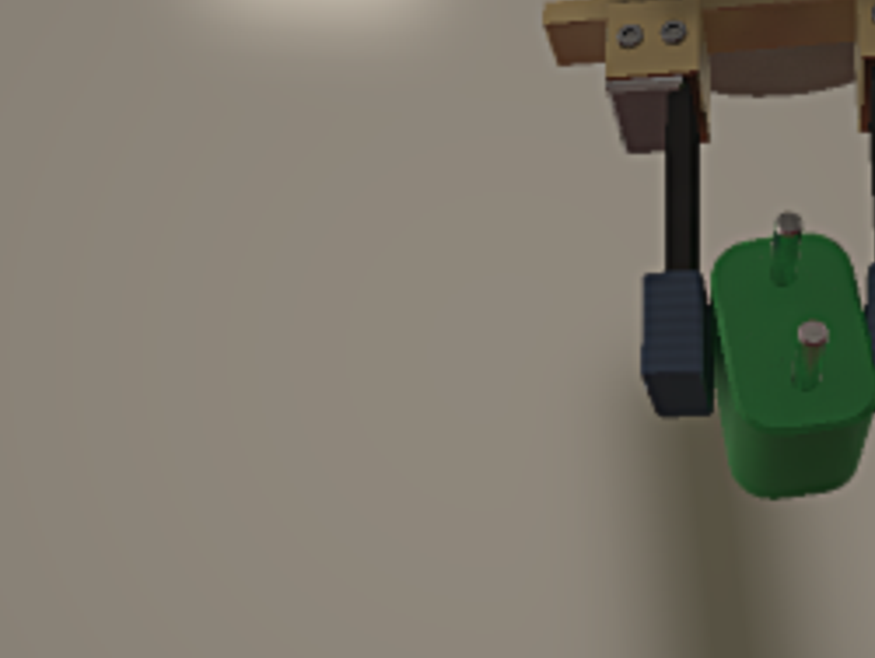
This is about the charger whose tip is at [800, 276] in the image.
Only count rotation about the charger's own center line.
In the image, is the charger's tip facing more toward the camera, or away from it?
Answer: toward
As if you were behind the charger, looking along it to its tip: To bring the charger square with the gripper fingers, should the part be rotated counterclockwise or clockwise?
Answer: counterclockwise
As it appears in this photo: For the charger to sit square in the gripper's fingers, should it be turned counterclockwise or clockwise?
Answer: clockwise
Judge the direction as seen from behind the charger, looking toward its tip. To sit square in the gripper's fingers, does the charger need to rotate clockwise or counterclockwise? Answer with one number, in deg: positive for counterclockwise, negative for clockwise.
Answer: +10
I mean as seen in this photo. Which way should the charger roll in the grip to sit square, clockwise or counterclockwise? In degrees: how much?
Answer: 10° clockwise
